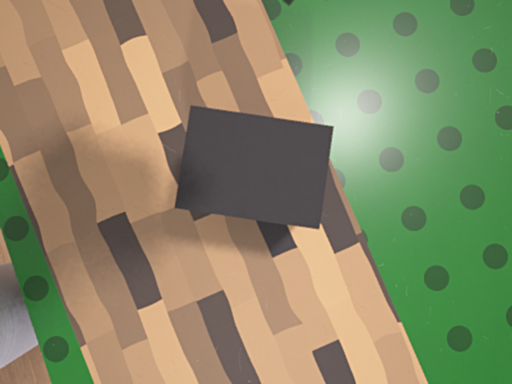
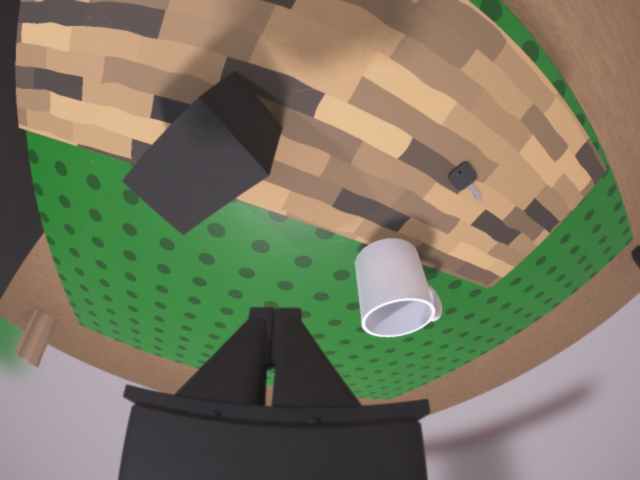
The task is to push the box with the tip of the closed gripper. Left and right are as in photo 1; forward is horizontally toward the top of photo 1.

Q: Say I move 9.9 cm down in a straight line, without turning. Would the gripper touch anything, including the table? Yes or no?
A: No
